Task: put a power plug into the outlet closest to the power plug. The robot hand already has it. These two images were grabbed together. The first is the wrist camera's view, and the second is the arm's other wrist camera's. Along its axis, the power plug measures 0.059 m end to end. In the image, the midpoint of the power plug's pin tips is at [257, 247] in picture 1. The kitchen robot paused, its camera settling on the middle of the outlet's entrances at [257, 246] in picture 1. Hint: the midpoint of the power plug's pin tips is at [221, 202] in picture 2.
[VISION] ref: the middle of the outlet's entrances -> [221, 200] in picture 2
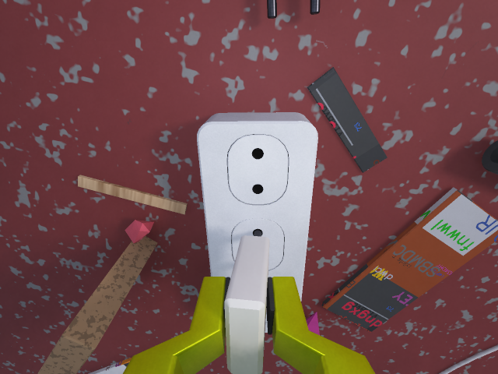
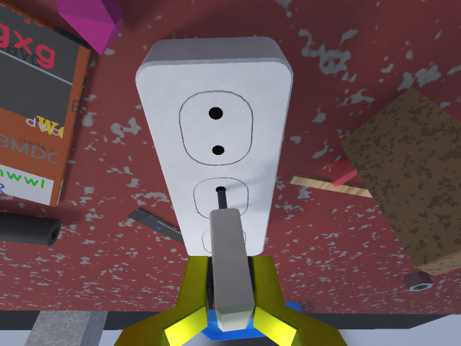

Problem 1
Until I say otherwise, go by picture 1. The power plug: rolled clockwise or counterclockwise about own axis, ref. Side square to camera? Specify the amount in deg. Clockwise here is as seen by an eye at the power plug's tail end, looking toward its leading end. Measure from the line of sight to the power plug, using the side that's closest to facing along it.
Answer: 6° counterclockwise
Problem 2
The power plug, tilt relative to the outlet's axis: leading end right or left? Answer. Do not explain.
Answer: right
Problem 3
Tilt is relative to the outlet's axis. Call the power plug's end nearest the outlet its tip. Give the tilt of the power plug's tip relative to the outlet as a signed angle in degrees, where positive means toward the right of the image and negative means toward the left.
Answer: +4°
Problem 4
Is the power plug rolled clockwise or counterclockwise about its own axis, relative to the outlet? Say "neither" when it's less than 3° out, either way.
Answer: neither
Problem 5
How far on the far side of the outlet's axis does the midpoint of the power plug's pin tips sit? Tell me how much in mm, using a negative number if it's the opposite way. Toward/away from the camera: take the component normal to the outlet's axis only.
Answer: -0.2
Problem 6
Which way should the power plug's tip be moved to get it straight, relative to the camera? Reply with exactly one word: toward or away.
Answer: toward
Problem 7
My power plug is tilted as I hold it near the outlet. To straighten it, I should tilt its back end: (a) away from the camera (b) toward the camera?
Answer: a
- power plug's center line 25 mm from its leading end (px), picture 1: [253, 278]
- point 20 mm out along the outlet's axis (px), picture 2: [222, 231]
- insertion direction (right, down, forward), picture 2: [-0.04, -0.70, 0.71]
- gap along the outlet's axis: 0.8 mm
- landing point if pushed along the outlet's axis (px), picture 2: [221, 201]
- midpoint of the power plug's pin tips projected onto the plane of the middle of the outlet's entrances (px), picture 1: [257, 246]
